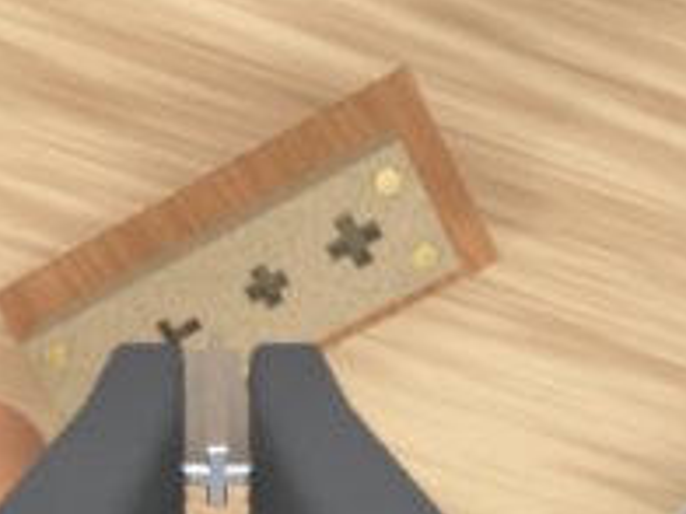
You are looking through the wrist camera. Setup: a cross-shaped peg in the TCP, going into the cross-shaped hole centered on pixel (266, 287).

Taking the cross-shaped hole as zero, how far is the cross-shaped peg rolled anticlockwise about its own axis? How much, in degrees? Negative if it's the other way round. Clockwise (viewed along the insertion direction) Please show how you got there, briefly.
Across its tip, its midline runs from (187, 356) to (241, 356)
Matched to the cross-shaped hole, that would run from (191, 368) to (238, 344)
So it's rolled about 29° clockwise
So: -29
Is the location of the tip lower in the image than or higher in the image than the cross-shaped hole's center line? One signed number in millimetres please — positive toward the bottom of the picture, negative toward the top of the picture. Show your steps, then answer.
Tip at (214, 356), cross-shaped hole at (266, 287)
Gap along the axis ≈ 79.9 mm
Pushed straight in, it lands at (237, 257)
Its miss has a component of 29.3 px toward the top of the picture
Scale that way ≈ 5.05 px/mm
Offset = 29.3 / 5.05 = 5.8 mm
So: -5.8
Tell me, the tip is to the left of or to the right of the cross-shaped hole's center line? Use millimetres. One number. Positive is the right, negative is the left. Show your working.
Tip at (214, 356), cross-shaped hole at (266, 287)
Gap along the axis ≈ 79.9 mm
Pushed straight in, it lands at (237, 257)
Its miss has a component of 29.9 px to the left
Scale that way ≈ 5.07 px/mm
Offset = 29.9 / 5.07 = 5.9 mm
So: -5.9
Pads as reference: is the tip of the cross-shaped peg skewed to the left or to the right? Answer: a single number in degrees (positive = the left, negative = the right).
1
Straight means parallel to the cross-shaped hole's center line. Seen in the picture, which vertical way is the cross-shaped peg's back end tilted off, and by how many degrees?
Down, 9°
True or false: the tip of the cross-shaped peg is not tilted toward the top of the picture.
False
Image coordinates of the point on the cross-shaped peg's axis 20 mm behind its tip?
(216, 420)
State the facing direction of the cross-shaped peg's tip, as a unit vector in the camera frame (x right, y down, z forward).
[-0.01, -0.47, 0.88]
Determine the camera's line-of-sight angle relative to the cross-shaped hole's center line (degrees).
11
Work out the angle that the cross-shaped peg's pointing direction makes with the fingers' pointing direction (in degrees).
2
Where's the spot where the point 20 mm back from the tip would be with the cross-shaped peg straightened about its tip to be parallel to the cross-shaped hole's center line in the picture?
(205, 396)
